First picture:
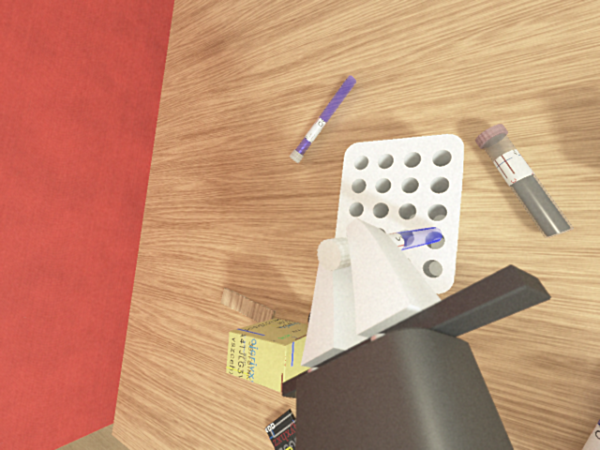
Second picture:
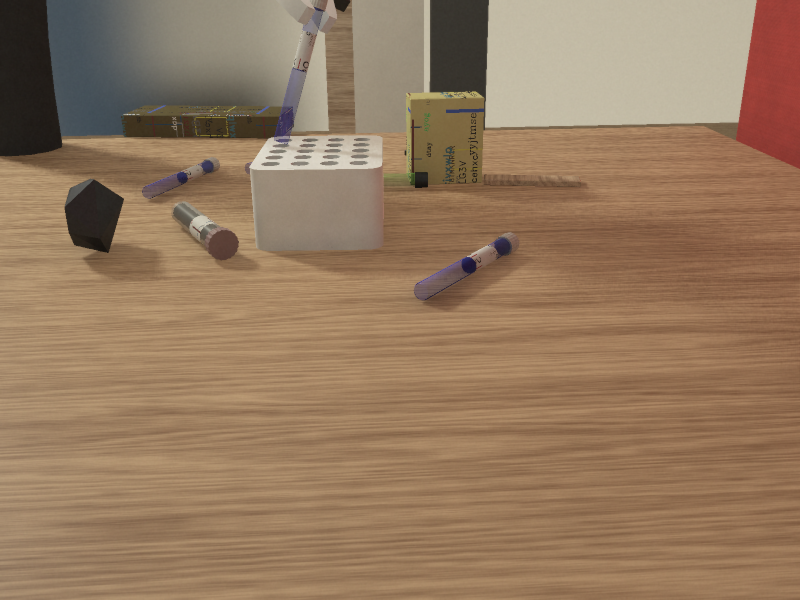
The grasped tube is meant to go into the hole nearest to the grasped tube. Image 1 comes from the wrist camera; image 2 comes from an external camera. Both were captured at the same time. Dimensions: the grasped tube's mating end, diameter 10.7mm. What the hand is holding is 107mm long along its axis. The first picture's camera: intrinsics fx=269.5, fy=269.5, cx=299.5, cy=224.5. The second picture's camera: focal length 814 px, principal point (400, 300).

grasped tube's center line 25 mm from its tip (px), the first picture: (417, 237)
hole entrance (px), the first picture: (434, 240)
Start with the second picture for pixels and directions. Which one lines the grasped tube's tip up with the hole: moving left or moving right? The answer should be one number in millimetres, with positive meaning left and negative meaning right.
-0.3
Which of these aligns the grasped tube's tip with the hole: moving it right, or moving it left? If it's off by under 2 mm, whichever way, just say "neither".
neither
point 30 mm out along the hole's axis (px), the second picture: (278, 104)
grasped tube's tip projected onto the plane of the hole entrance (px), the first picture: (434, 234)
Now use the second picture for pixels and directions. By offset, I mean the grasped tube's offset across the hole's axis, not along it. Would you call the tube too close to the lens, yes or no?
Yes
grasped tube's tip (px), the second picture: (280, 142)
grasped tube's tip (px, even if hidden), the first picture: (434, 234)
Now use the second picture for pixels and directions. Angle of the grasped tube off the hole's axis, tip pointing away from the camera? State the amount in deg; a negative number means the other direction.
-10
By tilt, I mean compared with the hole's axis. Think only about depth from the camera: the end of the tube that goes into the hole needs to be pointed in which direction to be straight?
Away from the camera
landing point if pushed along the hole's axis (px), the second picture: (280, 146)
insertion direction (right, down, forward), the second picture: [0.01, 0.92, 0.38]
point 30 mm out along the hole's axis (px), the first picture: (430, 236)
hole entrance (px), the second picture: (281, 145)
